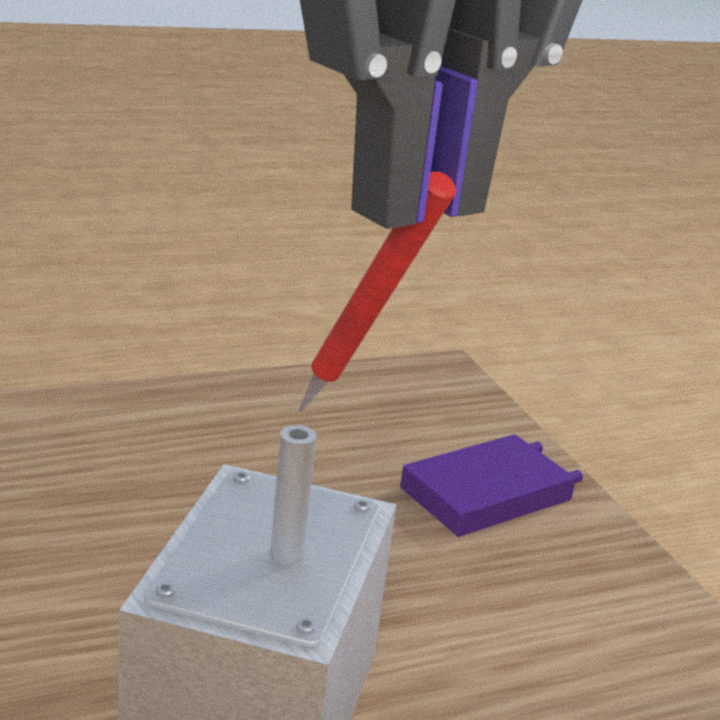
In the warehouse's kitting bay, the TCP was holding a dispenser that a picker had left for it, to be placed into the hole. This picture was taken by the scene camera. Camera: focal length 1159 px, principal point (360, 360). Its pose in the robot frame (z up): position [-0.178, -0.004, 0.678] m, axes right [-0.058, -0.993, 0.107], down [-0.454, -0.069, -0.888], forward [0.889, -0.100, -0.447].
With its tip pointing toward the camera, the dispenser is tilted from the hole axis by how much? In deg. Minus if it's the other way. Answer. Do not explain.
-21
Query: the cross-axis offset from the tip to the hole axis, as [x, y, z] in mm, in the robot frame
[6.6, -0.5, 0.0]
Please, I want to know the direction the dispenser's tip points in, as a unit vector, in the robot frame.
[0.36, 0.28, -0.89]
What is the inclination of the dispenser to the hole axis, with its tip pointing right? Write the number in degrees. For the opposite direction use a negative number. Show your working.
Tip at (300, 410)
50 mm back along its center line: (369, 298)
If it were straight, that would be at (316, 248)
The difference has a component of 56.9 px right
At about 3.81 px/mm, that's 56.9 / 3.81 = 14.9 mm
Its tail end leans asin(14.9 / 50) = 17° that way, so its tip points left
So: -17
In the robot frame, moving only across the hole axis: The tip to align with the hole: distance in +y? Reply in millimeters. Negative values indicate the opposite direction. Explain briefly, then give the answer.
Move right ≈ 0.1 mm, along [-0.06, -1.00, 0.00]
Move away from the camera ≈ 6.6 mm, along [1.00, -0.06, 0.00]
y: 0.1 × -1.0 + 6.6 × -0.06 = -0.5 mm
So: -0.5
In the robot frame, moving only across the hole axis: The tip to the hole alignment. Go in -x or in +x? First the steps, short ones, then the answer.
Move right ≈ 0.1 mm, along [-0.06, -1.00, 0.00]
Move away from the camera ≈ 6.6 mm, along [1.00, -0.06, 0.00]
x: 0.1 × -0.06 + 6.6 × 1.0 = 6.6 mm
So: +x
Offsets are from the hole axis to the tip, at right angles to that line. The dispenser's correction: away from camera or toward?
Away from the camera.
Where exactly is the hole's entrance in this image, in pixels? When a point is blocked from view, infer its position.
(298, 434)
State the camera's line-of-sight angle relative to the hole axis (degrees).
59 degrees
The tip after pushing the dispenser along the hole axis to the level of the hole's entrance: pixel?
(297, 445)
